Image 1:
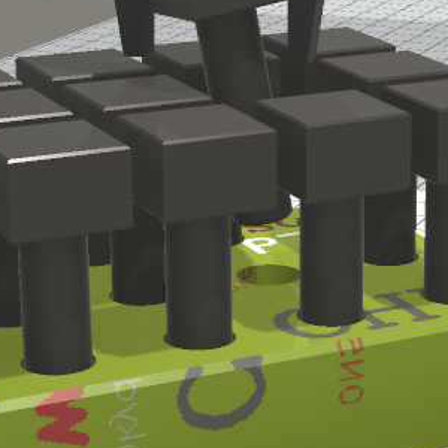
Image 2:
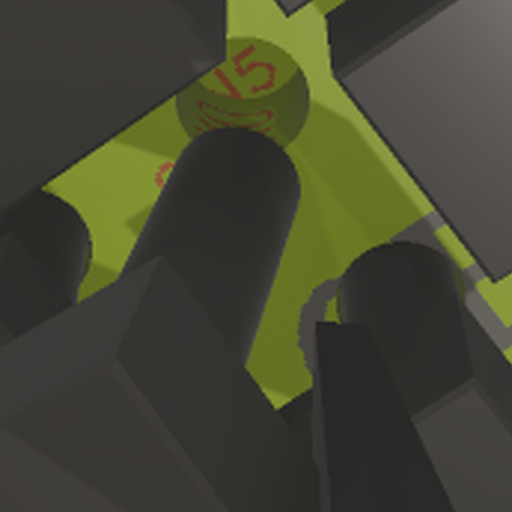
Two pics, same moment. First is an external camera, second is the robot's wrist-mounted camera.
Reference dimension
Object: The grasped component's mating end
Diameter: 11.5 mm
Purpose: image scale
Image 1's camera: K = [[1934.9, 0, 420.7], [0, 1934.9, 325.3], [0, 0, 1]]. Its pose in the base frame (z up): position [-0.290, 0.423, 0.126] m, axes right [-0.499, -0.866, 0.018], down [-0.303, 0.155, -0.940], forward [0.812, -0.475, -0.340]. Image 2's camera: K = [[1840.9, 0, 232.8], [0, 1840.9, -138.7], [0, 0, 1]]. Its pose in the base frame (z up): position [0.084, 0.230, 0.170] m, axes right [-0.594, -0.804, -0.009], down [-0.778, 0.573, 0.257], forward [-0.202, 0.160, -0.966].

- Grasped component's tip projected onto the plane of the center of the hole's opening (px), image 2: (238, 128)
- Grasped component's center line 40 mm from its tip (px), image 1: (224, 8)
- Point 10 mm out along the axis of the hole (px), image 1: (268, 225)
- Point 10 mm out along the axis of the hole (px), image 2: (242, 143)
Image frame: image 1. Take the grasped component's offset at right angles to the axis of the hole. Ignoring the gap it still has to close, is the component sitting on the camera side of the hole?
Yes
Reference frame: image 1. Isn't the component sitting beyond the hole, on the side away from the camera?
No
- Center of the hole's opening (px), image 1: (269, 274)
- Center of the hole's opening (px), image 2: (242, 100)
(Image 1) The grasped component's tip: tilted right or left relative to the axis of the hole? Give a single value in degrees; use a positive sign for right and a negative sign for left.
10
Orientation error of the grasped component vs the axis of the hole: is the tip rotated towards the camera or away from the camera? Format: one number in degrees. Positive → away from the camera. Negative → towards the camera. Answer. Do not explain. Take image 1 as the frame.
-1
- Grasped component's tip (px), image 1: (263, 217)
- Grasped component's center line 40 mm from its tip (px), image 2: (133, 435)
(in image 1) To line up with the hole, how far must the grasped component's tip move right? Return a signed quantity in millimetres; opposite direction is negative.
1.0
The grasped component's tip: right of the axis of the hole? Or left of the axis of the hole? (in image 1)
Left
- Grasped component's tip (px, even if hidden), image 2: (237, 184)
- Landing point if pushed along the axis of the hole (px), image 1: (264, 279)
